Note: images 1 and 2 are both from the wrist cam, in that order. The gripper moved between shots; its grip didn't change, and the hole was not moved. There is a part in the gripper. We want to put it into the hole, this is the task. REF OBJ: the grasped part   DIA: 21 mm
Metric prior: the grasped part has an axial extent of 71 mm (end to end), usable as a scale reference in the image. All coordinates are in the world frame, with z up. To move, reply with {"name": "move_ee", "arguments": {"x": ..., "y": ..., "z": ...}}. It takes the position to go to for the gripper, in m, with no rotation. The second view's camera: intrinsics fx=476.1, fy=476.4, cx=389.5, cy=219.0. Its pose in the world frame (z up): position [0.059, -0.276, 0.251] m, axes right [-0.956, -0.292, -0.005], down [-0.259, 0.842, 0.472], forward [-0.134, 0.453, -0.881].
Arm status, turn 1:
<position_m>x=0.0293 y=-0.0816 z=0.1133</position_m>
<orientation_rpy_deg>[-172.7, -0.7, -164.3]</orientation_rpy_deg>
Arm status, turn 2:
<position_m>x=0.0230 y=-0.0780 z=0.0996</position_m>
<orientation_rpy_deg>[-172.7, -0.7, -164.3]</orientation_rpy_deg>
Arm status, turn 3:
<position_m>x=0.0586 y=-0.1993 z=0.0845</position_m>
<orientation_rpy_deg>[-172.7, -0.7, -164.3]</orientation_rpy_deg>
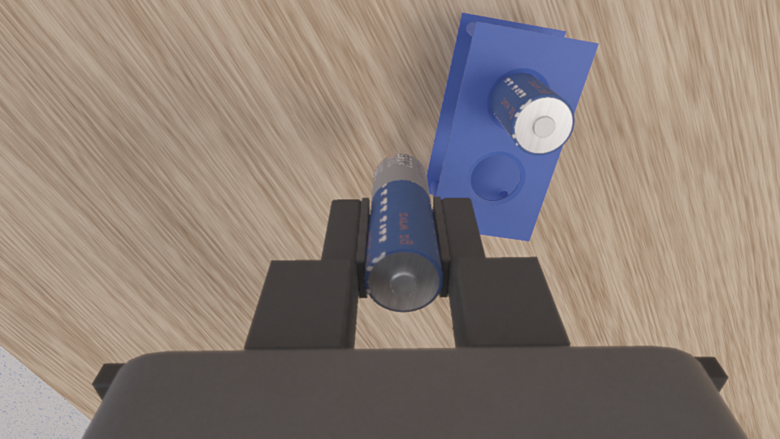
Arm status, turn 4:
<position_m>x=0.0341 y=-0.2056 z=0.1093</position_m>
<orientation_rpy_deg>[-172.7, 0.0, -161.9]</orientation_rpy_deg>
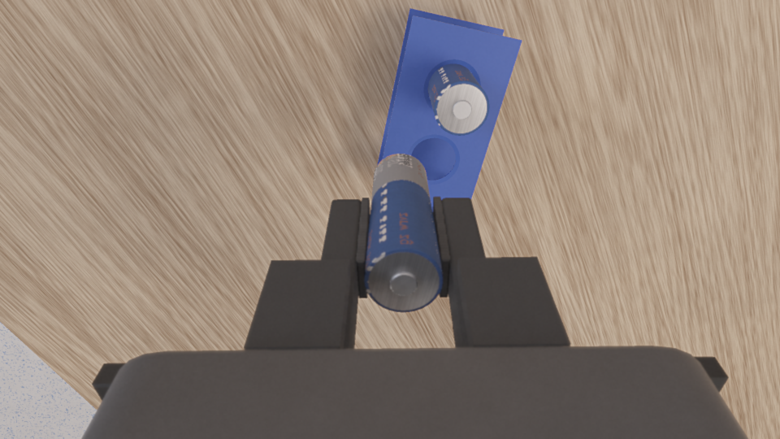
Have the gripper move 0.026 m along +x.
{"name": "move_ee", "arguments": {"x": 0.0601, "y": -0.2056, "z": 0.1093}}

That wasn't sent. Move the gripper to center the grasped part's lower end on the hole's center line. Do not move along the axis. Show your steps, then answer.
Now at x=0.0341 y=-0.2056 z=0.1093
Move by x=-0.0179 y=0.0024 z=0.0000
x: 0.0341 - 0.0179 = 0.0162
y: -0.2056 + 0.0024 = -0.2032
z: 0.1093 + 0.0000 = 0.1093
Final answer: {"name": "move_ee", "arguments": {"x": 0.0162, "y": -0.2032, "z": 0.1093}}

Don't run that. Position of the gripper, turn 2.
x=0.0230 y=-0.0780 z=0.0996
